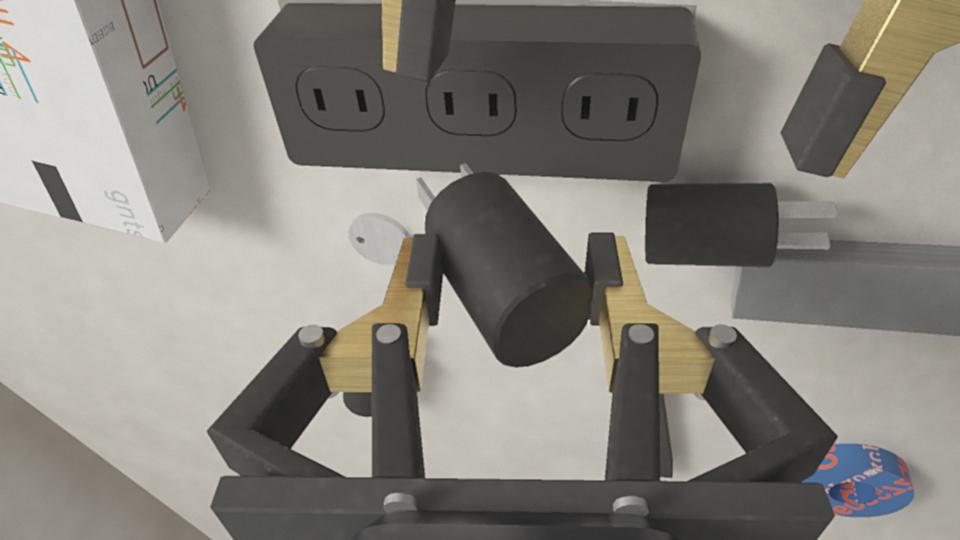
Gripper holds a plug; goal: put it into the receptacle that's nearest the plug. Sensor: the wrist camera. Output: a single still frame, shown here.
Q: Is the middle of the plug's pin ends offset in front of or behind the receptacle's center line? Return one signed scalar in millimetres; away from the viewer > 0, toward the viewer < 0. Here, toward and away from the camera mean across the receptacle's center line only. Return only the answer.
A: +9.3
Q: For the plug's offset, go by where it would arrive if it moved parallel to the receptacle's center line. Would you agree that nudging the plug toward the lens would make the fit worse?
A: No
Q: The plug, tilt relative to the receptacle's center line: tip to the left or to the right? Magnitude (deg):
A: left, 32.6°
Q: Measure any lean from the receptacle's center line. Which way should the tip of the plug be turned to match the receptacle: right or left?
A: Right
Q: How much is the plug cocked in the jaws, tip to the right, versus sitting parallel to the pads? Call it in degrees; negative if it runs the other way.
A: -27.8
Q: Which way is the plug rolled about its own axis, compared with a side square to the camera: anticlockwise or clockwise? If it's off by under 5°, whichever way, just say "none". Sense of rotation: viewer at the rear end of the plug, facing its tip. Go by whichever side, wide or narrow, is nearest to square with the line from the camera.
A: clockwise
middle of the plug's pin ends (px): (441, 179)
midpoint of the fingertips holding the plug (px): (513, 254)
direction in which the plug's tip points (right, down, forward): [-0.44, -0.64, 0.63]
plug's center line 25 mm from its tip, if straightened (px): (422, 242)
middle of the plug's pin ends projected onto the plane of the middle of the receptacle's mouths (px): (456, 128)
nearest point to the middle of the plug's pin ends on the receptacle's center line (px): (456, 154)
